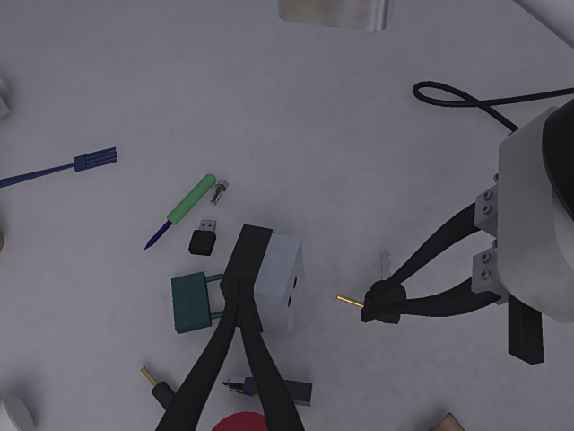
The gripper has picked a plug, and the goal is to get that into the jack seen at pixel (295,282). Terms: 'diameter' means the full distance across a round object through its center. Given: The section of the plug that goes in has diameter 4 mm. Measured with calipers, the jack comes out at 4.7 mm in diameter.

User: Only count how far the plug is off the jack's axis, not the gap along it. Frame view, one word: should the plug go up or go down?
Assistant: up

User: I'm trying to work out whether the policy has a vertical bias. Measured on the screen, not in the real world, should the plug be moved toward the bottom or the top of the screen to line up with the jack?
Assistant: Top

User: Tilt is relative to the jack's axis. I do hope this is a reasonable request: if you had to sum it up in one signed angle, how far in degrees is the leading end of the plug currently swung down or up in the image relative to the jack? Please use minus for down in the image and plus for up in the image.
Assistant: +8°

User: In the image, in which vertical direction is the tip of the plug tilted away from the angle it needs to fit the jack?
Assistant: Up

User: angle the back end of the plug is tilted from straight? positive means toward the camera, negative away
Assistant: -14°

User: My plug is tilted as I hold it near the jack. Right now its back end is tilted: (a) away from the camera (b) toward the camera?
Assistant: a

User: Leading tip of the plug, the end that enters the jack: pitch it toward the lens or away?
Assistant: Away
